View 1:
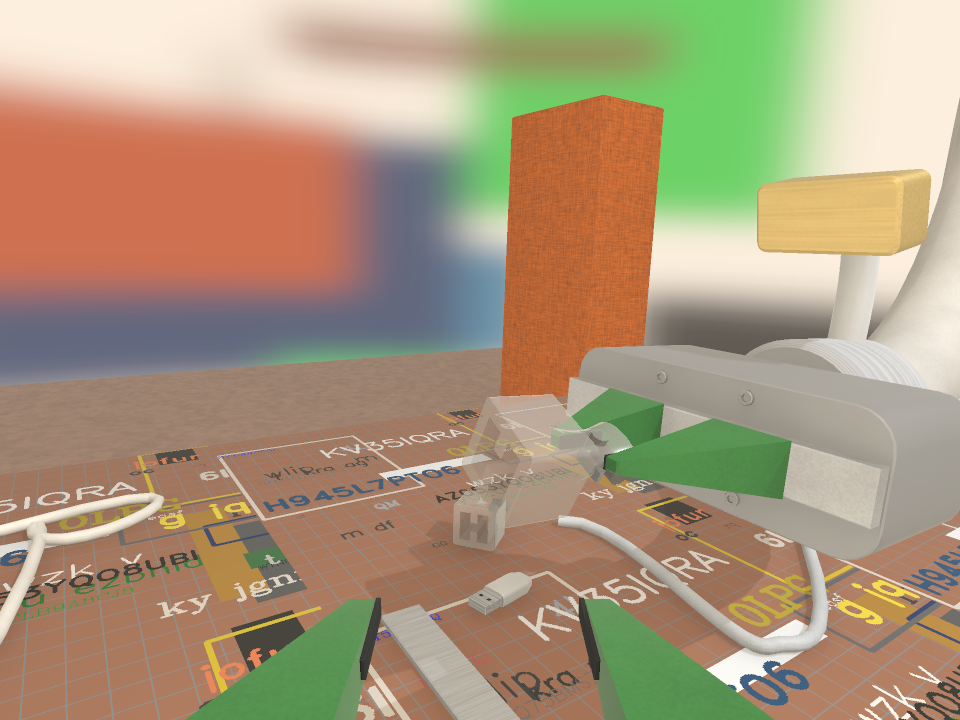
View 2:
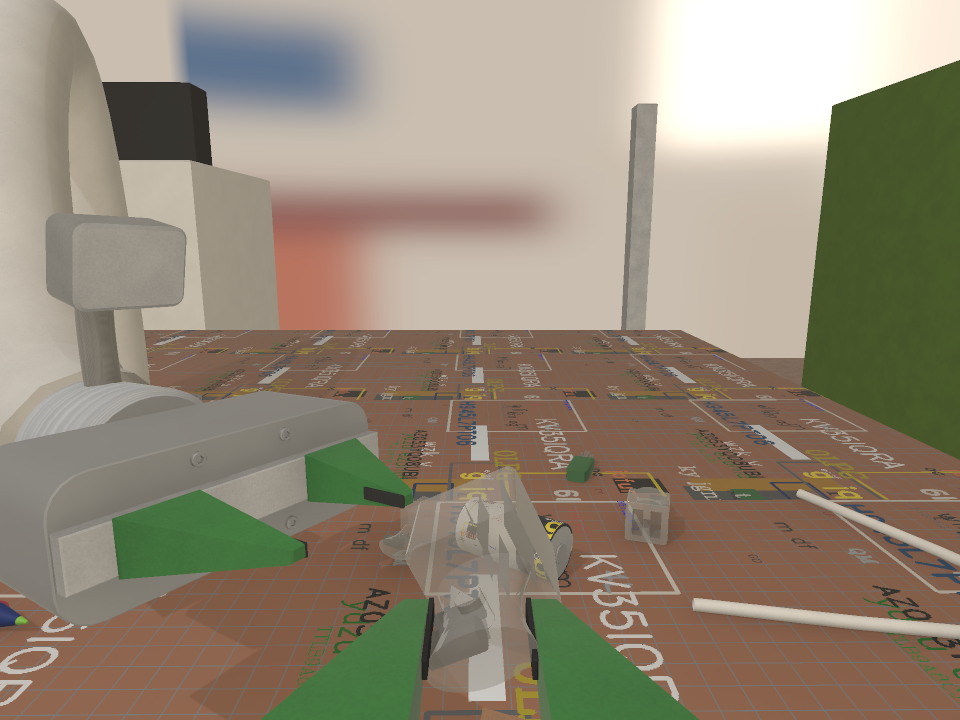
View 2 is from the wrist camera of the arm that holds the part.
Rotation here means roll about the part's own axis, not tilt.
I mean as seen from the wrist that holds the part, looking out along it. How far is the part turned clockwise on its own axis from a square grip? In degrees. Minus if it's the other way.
-25
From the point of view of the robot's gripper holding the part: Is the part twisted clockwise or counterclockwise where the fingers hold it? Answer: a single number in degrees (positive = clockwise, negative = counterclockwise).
-25
